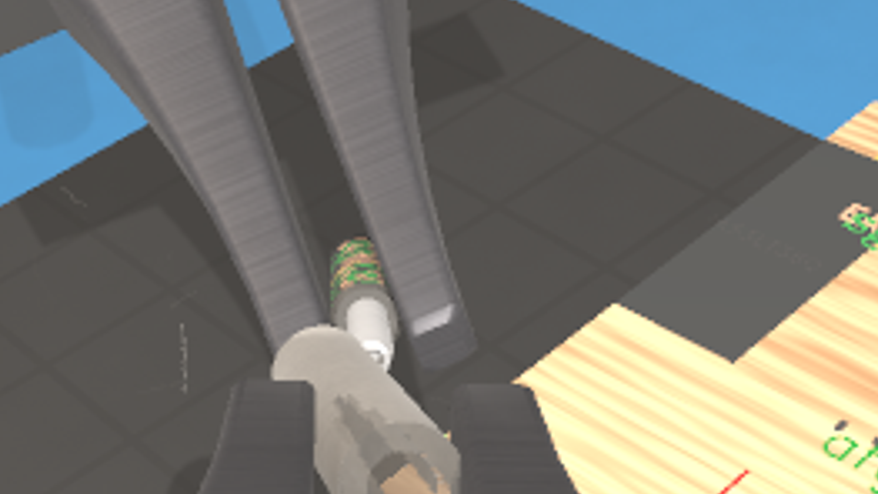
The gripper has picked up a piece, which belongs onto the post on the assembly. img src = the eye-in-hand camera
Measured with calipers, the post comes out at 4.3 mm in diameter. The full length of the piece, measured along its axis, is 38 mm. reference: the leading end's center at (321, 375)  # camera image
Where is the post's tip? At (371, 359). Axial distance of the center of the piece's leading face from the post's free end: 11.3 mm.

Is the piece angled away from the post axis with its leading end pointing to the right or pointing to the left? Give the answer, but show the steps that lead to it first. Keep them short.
Leading end at (321, 375)
30 mm back along its center line: (380, 457)
If it were straight, that would be at (319, 460)
The difference has a component of 61.1 px to the right
At about 14.27 px/mm, that's 61.1 / 14.27 = 4.3 mm
Its back end leans asin(4.3 / 30) = 8° that way, so its leading end points to the left
=> Left

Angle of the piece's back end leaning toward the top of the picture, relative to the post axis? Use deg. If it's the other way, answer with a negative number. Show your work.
Leading end at (321, 375)
30 mm back along its center line: (380, 457)
If it were straight, that would be at (319, 460)
The difference has a component of 2.0 px toward the top of the picture
At about 13.92 px/mm, that's 2.0 / 13.92 = 0.1 mm
Its back end leans asin(0.1 / 30) = 0° that way
=> 0

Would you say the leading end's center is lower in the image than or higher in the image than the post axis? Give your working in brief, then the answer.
Leading end at (321, 375), post at (371, 359)
Gap along the axis ≈ 11.3 mm
Pushed straight on, it lands at (321, 350)
Its miss has a component of 9.0 px toward the top of the picture
Scale that way ≈ 10.73 px/mm
Offset = 9.0 / 10.73 = 0.8 mm
=> Higher
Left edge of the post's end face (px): (353, 359)
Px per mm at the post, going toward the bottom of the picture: 10.7
